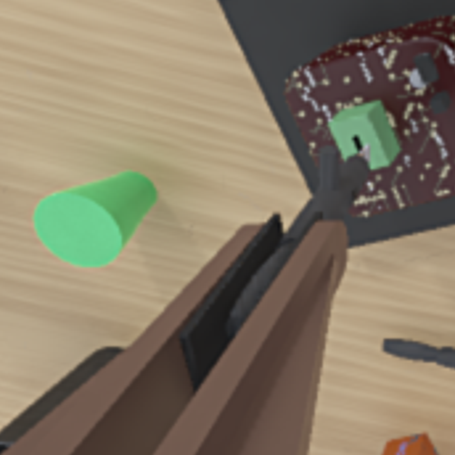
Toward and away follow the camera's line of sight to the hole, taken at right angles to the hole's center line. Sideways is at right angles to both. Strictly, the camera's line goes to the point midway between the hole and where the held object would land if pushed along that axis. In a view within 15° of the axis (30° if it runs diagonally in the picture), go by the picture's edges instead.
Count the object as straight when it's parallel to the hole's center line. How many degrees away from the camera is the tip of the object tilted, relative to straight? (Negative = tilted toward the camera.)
2°
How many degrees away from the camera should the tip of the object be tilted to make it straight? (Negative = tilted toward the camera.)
-2°
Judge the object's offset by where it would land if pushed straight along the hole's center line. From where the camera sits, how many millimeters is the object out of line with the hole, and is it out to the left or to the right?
2.7 mm, to the right
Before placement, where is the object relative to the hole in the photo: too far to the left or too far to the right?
It's too far to the right.
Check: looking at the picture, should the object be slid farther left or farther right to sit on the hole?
Farther left
